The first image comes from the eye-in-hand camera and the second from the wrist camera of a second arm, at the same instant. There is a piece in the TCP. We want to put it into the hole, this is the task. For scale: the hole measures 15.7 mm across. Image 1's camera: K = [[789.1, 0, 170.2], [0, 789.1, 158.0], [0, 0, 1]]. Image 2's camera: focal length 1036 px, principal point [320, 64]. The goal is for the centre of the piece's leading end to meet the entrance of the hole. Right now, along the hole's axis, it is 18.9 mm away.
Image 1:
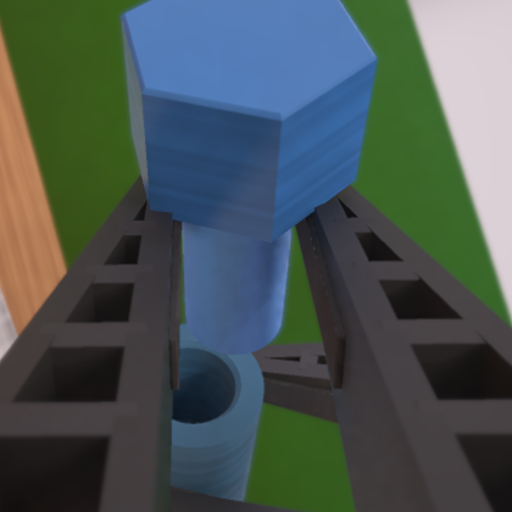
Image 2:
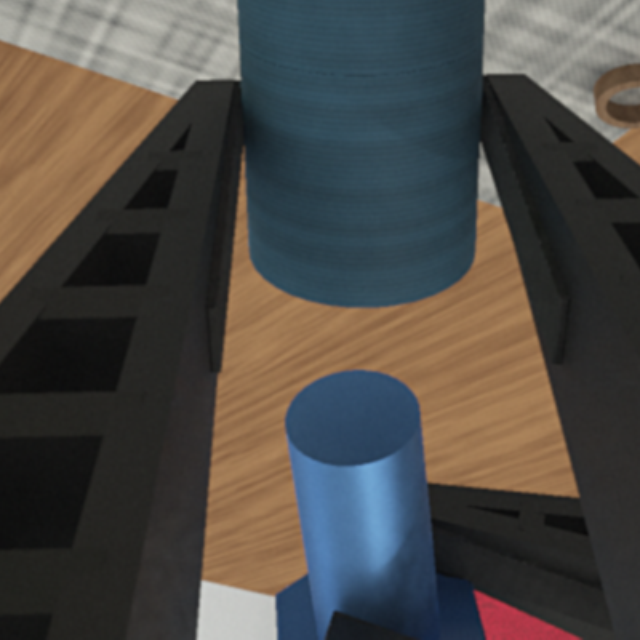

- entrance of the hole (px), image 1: [191, 381]
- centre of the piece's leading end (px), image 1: [233, 312]
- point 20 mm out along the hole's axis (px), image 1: [198, 306]
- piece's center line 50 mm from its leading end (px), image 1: [242, 61]
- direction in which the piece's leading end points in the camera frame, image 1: [0.03, 0.72, 0.69]
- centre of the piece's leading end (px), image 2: [352, 415]
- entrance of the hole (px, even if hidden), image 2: [361, 244]
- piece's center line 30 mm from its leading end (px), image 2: [375, 603]
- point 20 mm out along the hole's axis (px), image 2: [362, 391]
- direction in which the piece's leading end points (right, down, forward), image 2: [-0.11, -0.92, -0.39]
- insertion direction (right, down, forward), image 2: [-0.02, -0.94, -0.34]
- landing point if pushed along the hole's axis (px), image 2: [351, 271]
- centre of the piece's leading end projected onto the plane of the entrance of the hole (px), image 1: [224, 382]
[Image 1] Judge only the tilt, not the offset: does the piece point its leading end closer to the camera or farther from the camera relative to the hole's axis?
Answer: farther
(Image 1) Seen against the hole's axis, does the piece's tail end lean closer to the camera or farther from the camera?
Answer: closer
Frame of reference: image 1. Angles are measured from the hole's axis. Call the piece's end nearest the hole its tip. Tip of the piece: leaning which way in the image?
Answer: Right
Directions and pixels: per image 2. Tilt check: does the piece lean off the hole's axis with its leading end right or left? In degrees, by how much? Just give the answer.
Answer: left, 5°
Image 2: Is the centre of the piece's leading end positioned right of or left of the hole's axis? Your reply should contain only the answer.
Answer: left
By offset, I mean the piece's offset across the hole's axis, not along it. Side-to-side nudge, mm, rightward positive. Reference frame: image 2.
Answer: 1.2 mm
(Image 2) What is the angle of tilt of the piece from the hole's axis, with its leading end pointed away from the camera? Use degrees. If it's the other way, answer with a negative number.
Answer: -3
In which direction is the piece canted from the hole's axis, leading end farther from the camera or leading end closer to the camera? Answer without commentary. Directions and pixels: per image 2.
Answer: closer
